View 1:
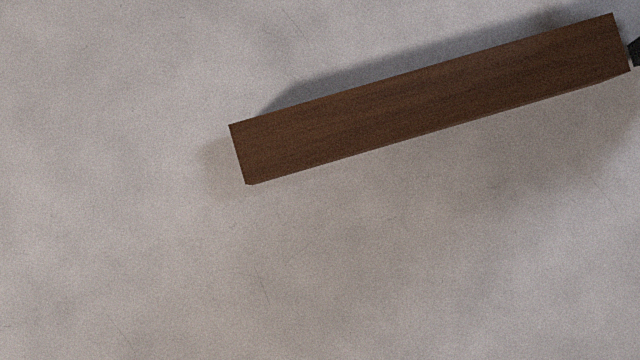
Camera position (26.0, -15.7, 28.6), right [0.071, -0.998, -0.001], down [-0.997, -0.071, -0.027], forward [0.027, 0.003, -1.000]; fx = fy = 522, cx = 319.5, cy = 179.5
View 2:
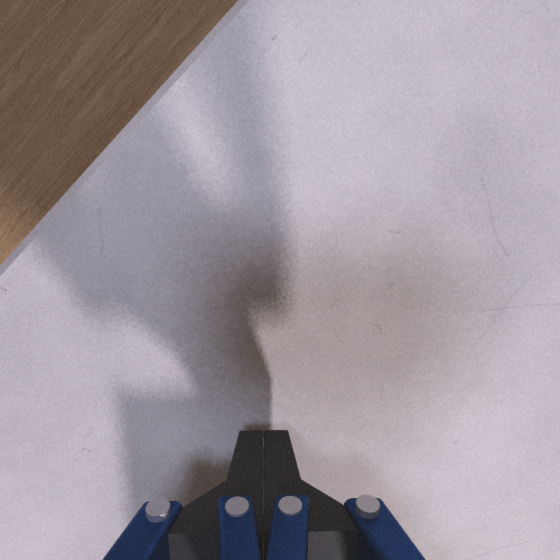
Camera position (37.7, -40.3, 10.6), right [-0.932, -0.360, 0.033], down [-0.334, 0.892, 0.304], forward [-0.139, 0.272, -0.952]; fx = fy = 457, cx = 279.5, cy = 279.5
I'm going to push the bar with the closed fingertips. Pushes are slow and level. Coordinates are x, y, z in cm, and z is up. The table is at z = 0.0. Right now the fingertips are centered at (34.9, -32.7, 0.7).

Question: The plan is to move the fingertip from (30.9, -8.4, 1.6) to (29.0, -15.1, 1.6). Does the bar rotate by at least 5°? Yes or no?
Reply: Yes
